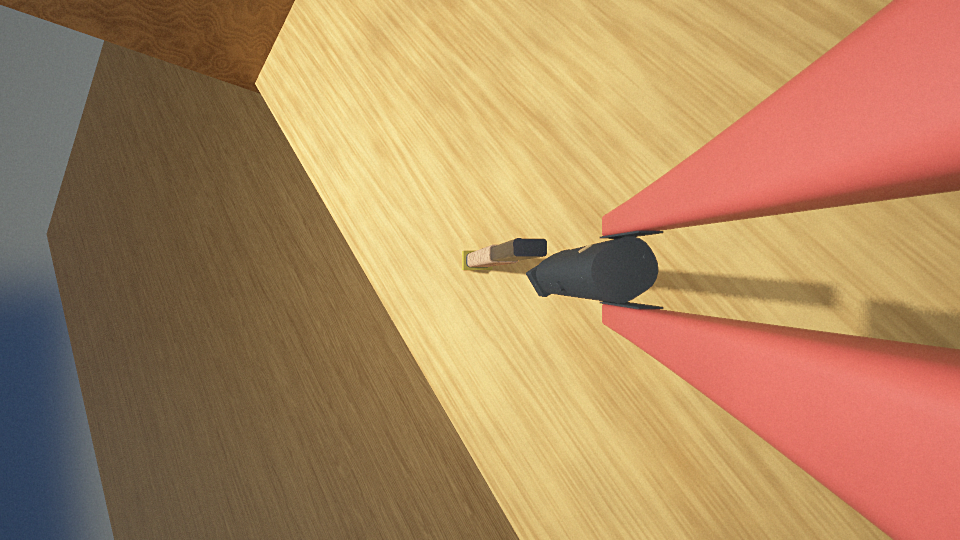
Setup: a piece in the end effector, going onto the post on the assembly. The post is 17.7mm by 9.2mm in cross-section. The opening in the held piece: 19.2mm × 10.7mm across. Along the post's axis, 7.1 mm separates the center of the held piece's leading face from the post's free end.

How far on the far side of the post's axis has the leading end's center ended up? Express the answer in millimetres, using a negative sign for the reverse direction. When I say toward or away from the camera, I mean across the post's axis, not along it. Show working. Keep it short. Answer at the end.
Leading end at (551, 273), post at (530, 247)
Gap along the axis ≈ 7.1 mm
Pushed straight on, it lands at (546, 273)
Its miss has a component of 12.5 px away from the camera
Scale that way ≈ 1.9 px/mm
Offset = 12.5 / 1.9 = 6.6 mm
Answer: 6.6

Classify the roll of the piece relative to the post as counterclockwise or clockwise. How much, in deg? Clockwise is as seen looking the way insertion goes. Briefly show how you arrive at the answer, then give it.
Across its leading end, its midline runs from (544, 261) to (558, 285)
Matched to the post, that would run from (550, 259) to (551, 287)
So it's rolled about 31° counterclockwise
Answer: Counterclockwise, 31 degrees

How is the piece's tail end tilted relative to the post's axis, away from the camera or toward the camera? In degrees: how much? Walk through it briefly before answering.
If it were straight, the piece would be seen about 19° from end-on
It's seen about 16° from end-on
Its tail end leans 19 - 16 = 3° toward the camera, so its leading end points away from the camera
Answer: Toward, 3 degrees

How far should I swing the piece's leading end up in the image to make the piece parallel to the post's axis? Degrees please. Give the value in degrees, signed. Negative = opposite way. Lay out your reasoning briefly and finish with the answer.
Leading end at (551, 273)
50 mm back along its center line: (588, 271)
If it were straight, that would be at (593, 271)
The difference has a component of 1.0 px up in the image
At about 2.61 px/mm, that's 1.0 / 2.61 = 0.4 mm
Its tail end leans asin(0.4 / 50) = 0° that way
Answer: 0

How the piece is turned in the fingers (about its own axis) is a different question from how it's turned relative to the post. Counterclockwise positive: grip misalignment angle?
+31°

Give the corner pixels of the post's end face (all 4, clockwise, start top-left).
(513, 238), (547, 238), (547, 256), (513, 256)

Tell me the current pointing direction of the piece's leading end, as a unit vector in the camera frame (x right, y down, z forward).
[-0.13, 0.02, 0.99]

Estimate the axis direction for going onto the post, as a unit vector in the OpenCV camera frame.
[-0.17, 0.02, 0.98]
